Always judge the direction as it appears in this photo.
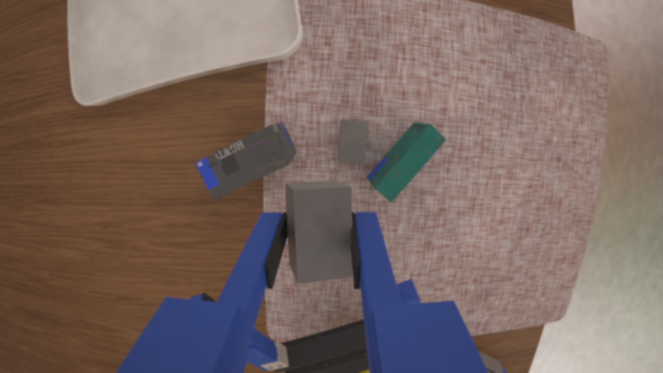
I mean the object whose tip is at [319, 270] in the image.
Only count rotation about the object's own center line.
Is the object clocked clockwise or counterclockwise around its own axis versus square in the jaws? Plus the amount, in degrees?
16° counterclockwise
